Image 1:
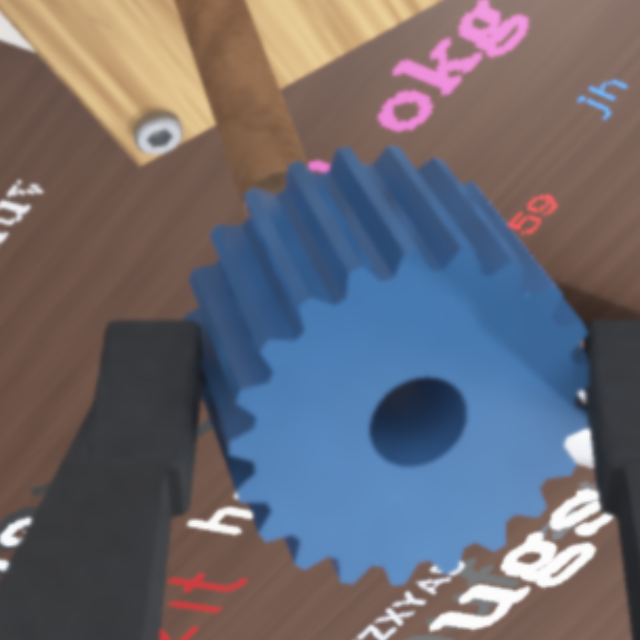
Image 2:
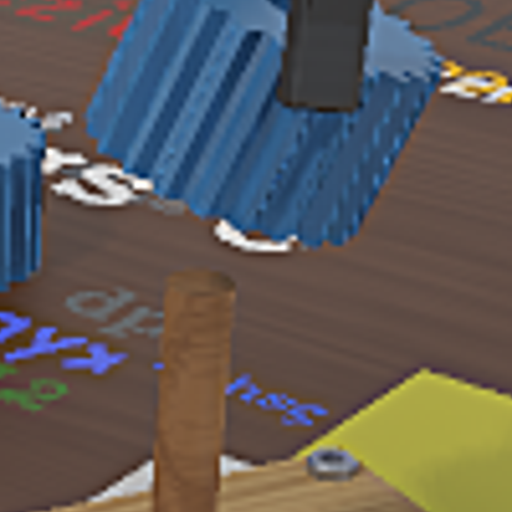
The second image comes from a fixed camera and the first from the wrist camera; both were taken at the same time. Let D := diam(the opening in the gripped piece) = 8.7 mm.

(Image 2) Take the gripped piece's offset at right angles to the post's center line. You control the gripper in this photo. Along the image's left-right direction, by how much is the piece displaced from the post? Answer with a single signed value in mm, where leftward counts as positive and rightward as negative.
-1 mm
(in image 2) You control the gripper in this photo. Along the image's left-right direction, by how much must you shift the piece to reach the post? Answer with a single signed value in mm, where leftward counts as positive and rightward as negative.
+1 mm
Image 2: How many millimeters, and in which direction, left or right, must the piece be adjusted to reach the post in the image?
1 mm, left
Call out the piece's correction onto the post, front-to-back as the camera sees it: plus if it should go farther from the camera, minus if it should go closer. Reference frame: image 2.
+3 mm
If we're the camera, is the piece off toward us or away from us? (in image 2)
toward us
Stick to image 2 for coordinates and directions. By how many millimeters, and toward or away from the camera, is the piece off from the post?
3 mm toward the camera.
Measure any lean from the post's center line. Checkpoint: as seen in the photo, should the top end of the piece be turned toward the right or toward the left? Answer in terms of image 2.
left
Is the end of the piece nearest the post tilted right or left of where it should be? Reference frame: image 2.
left
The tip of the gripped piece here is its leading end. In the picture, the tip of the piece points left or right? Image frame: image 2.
left
